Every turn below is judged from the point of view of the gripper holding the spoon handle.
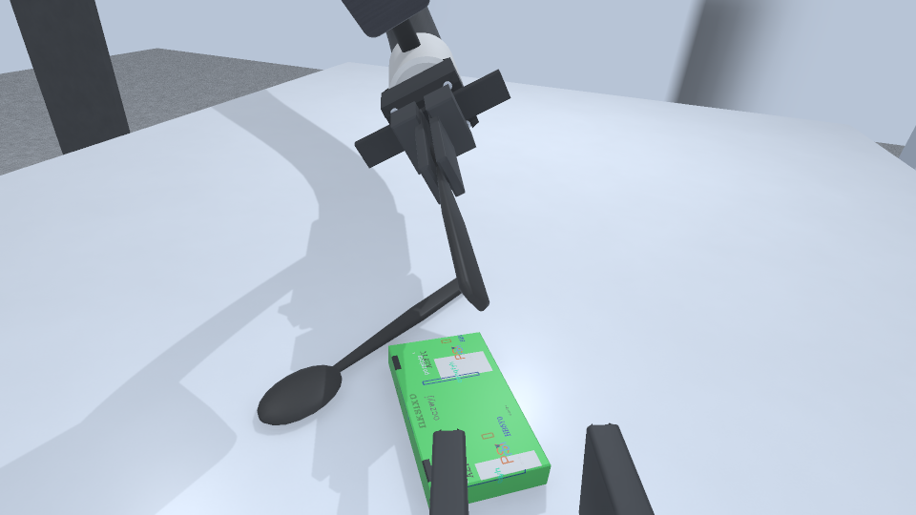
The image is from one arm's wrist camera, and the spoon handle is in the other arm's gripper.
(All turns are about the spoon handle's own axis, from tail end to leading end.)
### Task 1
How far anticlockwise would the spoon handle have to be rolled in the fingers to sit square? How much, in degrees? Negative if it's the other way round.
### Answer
15
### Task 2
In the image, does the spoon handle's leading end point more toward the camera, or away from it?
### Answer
Toward
